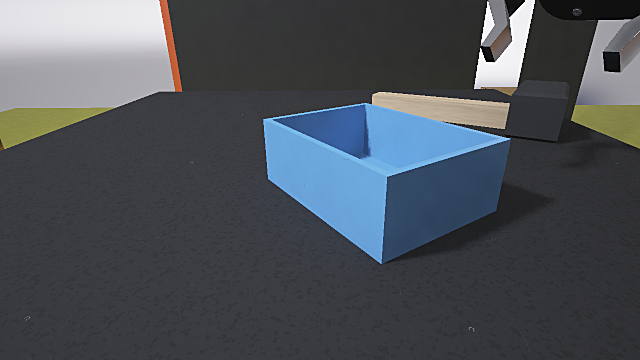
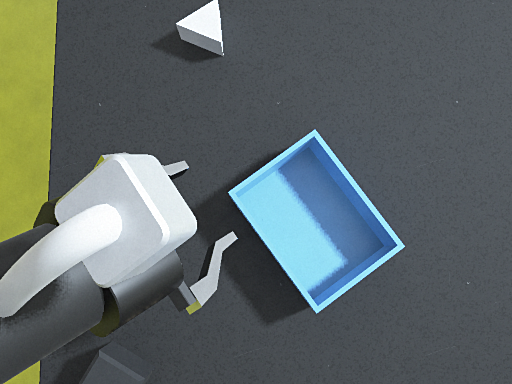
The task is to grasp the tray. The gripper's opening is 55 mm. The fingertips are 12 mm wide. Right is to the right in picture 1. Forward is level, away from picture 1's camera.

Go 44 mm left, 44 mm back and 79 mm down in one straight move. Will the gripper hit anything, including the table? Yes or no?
Yes
